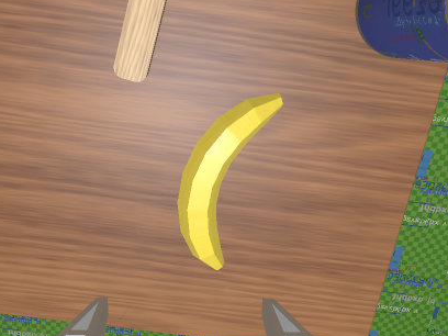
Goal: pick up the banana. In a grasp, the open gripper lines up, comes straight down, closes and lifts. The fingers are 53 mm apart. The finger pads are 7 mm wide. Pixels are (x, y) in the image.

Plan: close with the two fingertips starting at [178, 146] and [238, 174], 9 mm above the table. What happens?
It's held firmly, and lifts cleanly.
